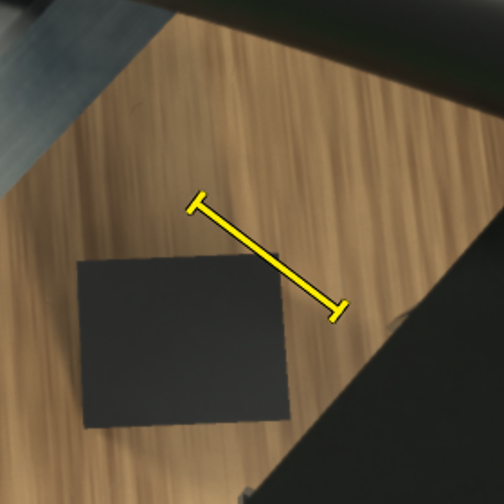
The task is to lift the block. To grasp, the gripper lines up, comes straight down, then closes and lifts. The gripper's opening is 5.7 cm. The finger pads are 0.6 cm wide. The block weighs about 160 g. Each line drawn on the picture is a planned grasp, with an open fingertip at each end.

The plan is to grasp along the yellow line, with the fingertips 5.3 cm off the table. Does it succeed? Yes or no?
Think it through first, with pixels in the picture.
Open fingertips: [196, 202] and [338, 311]
Way in: clear.
Between the pads: nothing. They close 0.5 cm short of it.
Answer: No
